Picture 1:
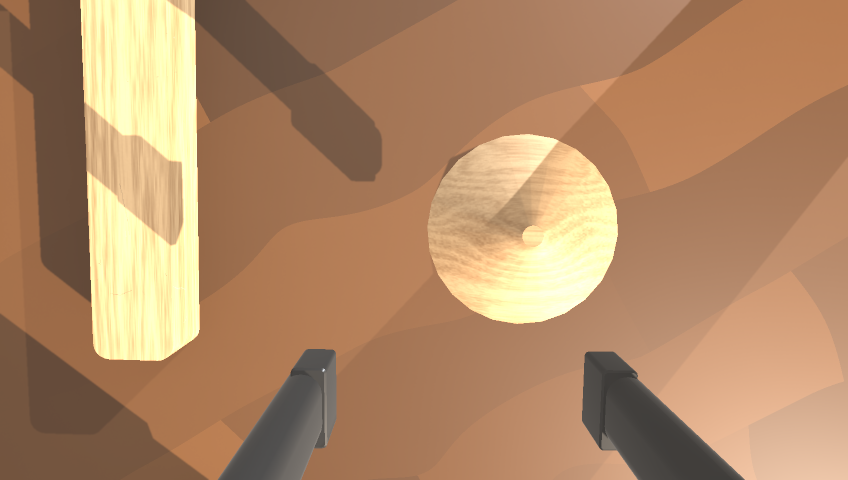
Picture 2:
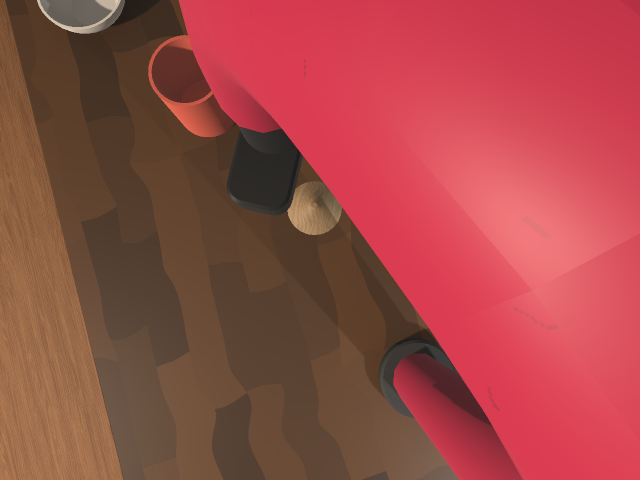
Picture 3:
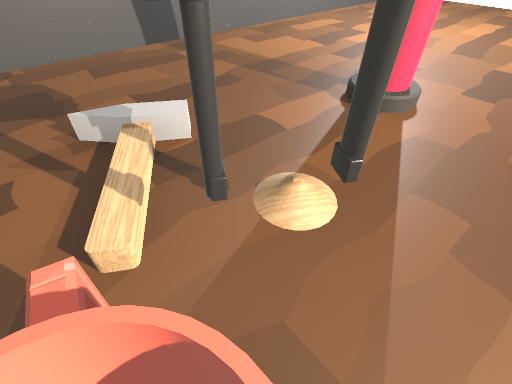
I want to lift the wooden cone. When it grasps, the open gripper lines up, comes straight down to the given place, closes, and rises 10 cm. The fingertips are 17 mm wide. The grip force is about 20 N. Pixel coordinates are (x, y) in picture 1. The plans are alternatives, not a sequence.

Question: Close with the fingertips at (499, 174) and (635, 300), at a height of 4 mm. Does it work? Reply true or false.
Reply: false

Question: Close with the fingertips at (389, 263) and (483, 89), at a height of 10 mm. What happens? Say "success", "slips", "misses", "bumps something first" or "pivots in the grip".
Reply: misses
